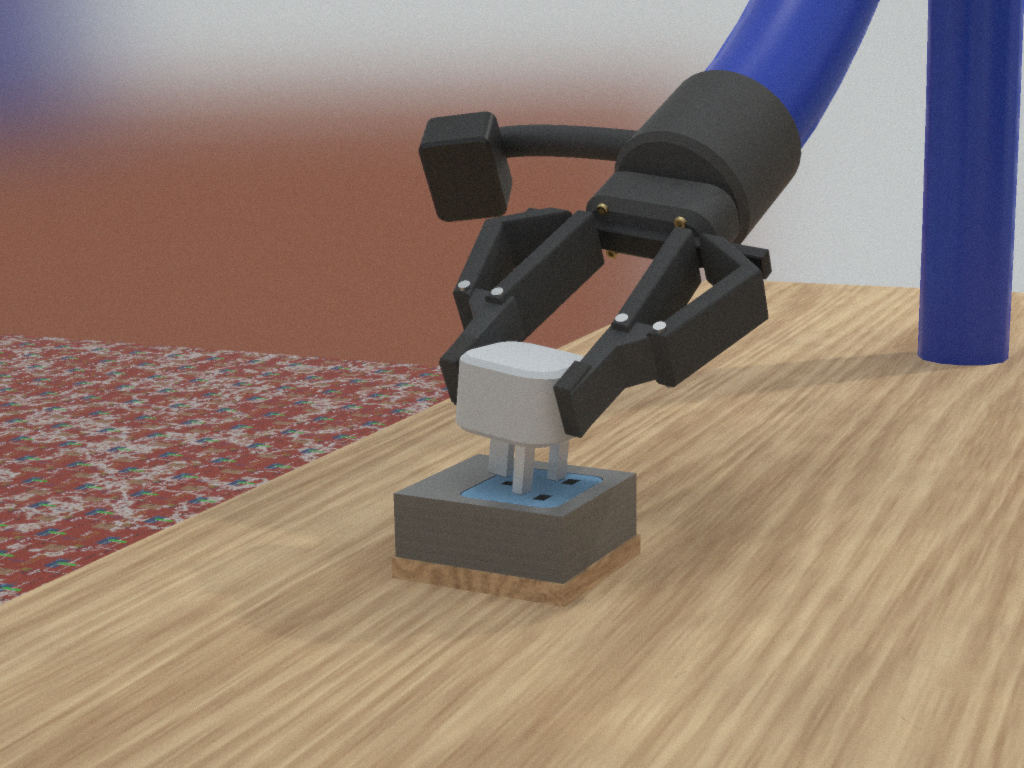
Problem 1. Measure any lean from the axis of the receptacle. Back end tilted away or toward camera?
toward
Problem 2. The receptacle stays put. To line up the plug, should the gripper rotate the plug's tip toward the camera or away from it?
Rotate the tip 3° toward the camera.
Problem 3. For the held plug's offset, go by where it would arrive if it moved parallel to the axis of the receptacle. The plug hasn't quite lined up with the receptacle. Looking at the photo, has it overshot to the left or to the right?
It has overshot to the left.
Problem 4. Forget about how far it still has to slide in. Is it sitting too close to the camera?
No
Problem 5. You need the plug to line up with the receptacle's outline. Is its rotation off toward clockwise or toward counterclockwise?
It's off toward clockwise.
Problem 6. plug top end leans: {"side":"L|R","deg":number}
{"side":"R","deg":5}
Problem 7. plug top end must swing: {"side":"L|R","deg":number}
{"side":"L","deg":5}
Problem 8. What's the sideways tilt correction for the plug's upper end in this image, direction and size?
Left, 5°
